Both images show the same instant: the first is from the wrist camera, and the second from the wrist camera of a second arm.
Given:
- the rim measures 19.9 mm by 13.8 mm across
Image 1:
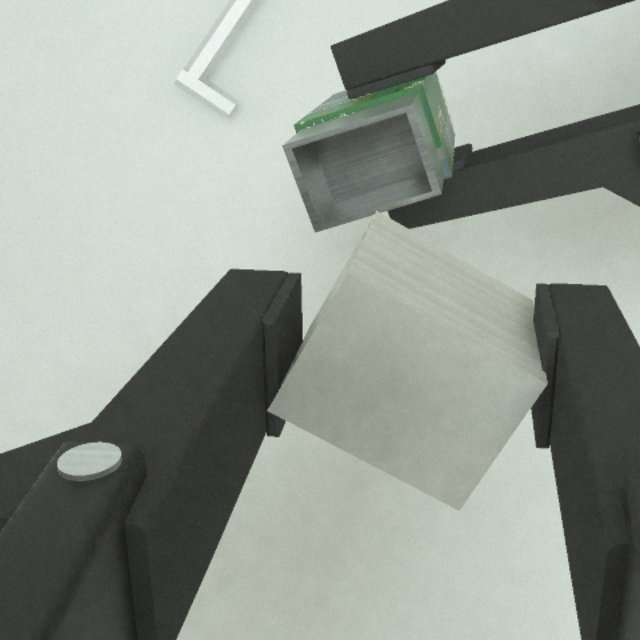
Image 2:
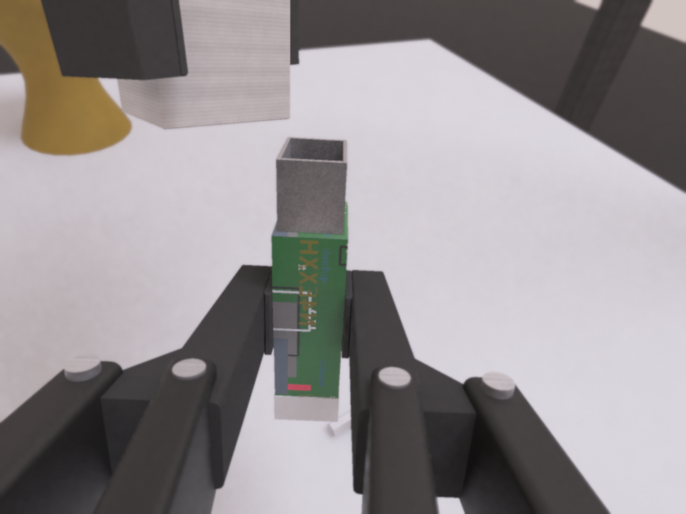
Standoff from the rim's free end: 6.0 mm
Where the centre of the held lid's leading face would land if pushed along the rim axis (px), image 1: (423, 297)
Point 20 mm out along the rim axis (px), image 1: (344, 202)
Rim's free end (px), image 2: (314, 148)
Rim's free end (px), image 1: (362, 170)
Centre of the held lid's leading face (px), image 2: (207, 116)
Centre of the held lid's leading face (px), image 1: (421, 311)
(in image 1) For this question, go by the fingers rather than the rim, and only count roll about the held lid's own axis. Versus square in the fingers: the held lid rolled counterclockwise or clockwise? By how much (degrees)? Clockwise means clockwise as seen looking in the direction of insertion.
28° clockwise
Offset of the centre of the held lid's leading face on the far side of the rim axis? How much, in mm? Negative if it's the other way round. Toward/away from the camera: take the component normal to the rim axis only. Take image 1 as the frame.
16.3
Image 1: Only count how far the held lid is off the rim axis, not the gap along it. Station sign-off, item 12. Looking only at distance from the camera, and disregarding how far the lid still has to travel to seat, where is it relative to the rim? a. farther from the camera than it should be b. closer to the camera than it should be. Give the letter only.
a
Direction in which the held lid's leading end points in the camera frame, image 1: [0.02, -0.31, 0.95]
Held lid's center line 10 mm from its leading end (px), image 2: (203, 61)
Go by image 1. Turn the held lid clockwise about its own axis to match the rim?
No
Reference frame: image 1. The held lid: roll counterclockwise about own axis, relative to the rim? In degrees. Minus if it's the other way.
-48
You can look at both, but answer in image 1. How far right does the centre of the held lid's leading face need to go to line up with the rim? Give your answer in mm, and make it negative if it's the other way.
-14.1
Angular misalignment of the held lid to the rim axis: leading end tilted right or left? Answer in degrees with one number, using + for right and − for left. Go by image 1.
1
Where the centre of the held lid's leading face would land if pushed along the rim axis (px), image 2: (209, 146)
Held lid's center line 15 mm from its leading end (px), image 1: (414, 352)
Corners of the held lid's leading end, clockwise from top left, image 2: (122, 112), (239, 105), (290, 119), (163, 130)
